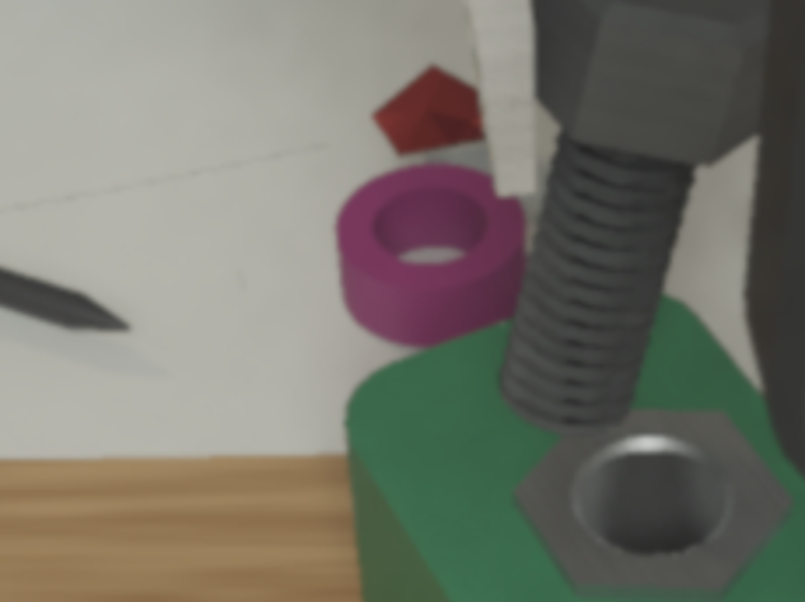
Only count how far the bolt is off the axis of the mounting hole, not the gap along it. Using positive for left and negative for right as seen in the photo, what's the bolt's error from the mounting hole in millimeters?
+10 mm

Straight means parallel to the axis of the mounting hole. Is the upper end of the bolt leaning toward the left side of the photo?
No

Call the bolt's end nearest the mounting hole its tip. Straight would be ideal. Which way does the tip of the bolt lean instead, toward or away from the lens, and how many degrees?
Toward the lens, 10.0°

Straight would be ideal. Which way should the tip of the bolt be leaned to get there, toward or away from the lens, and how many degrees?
Away from the lens, 10.0°

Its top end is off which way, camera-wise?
Away from the camera.

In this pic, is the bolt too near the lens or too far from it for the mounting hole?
Too far

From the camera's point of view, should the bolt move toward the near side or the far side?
Toward the near side.

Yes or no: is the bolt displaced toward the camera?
No
